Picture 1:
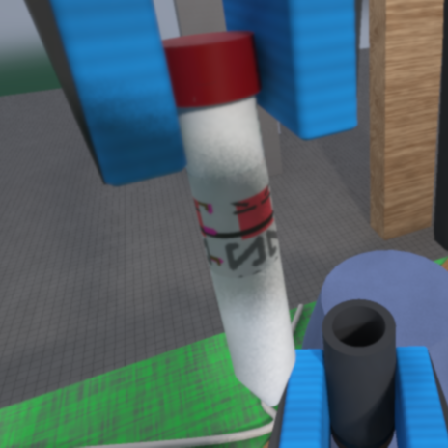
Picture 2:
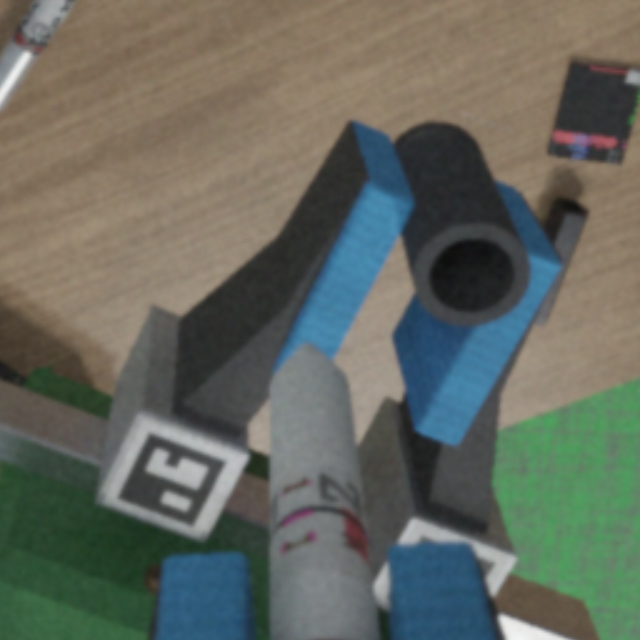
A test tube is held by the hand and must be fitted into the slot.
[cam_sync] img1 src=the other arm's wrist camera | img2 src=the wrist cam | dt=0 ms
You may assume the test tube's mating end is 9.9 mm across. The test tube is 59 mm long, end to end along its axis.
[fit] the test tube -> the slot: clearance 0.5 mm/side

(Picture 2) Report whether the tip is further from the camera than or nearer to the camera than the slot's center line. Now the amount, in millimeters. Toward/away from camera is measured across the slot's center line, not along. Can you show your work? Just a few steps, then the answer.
Picture 2: tip at [307, 351], slot at [471, 275]
Picture 1: tip at [272, 399], slot at [358, 325]
Let g be the gap along the axis, d the offset away from picture 2's camera, and s the offset to the right in picture 2
s ≈ -22.6 mm
In picture 2 it looks 3.0 mm out along the axis: 0.55 g + 0.83 d + 0.11 s = 3.0
In picture 1 it looks -11.4 mm out along the axis: 0.69 g - 0.57 d + 0.43 s = -11.4
Solving: g = 2.0 mm, d = 5.3 mm
So: Further, 5.3 mm

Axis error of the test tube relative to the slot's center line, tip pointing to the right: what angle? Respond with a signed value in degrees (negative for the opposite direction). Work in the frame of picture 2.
0

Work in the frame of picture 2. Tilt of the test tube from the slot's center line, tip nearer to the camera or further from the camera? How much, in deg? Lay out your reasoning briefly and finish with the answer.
Tip at [307, 351]
30 mm back along its center line: [317, 512]
If it were straight, that would be at [321, 523]
The difference has a component of 11.7 px nearer to the camera
At about 7.72 px/mm, that's 11.7 / 7.72 = 1.5 mm
Its back end leans asin(1.5 / 30) = 3° that way, so its tip points further from the camera
So: Further, 3°

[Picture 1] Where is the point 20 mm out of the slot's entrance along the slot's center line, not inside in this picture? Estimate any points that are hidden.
[355, 245]

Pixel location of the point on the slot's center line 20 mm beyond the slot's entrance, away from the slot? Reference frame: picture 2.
[505, 372]

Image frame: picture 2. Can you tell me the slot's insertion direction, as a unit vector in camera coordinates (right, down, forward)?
[0.02, -0.34, 0.94]

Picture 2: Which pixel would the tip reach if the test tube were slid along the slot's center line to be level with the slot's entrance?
[306, 341]

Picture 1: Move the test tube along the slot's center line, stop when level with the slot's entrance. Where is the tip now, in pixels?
[273, 408]
